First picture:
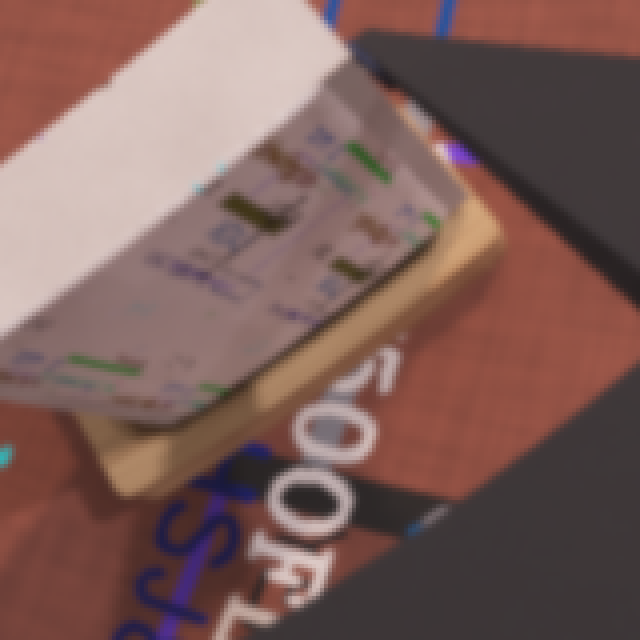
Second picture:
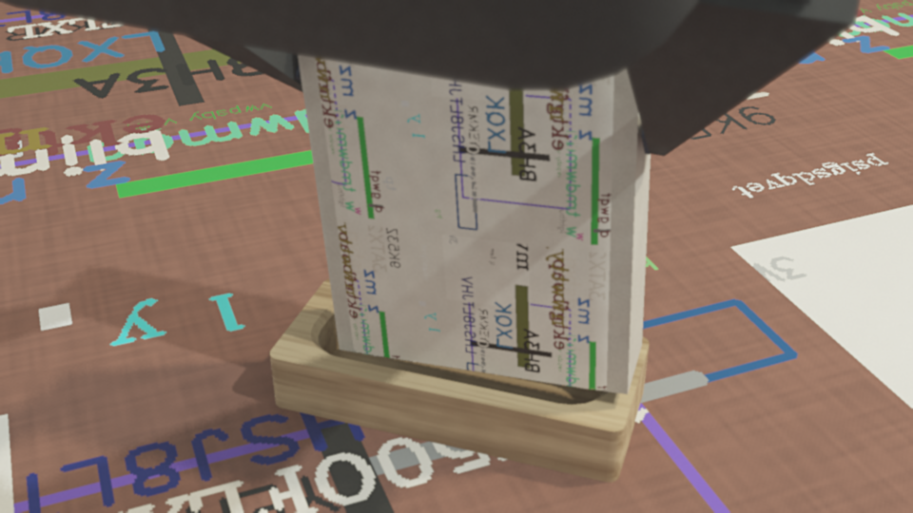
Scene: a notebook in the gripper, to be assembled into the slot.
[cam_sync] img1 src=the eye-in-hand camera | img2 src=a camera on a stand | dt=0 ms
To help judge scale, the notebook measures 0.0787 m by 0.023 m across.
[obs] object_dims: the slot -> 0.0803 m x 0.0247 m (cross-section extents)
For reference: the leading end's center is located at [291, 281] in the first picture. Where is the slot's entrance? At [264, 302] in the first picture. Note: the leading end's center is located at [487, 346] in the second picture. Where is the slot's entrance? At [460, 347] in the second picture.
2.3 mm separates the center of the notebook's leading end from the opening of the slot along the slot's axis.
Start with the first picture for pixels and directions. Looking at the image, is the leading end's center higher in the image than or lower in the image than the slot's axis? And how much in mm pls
higher, 3.1 mm
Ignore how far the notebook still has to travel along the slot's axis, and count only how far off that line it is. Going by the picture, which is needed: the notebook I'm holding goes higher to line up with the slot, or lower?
lower
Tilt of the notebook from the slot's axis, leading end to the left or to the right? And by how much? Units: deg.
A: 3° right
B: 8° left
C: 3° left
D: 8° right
A
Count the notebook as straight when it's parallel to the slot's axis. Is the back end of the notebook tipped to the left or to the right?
left
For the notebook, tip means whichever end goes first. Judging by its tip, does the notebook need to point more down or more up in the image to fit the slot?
down
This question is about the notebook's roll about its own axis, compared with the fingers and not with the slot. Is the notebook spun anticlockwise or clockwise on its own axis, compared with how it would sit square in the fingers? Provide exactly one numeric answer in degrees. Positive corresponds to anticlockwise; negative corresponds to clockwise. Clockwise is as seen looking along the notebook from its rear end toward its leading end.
0
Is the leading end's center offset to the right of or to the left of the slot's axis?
right
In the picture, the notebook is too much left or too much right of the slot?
Too much right
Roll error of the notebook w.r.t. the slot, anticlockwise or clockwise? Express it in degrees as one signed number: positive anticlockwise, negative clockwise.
1
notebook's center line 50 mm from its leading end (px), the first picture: [202, 237]
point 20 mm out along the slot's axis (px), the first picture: [235, 285]
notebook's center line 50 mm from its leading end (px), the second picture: [479, 181]
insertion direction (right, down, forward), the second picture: [0.00, 0.84, 0.54]
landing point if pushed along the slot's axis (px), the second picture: [487, 353]
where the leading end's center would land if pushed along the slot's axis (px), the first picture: [294, 283]
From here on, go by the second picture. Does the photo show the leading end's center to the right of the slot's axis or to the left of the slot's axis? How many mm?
right, 7.2 mm
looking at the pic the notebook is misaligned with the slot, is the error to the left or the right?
to the right
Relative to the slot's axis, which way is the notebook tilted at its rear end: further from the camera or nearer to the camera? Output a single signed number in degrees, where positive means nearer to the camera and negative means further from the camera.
0
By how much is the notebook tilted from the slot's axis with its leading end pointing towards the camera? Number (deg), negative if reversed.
0
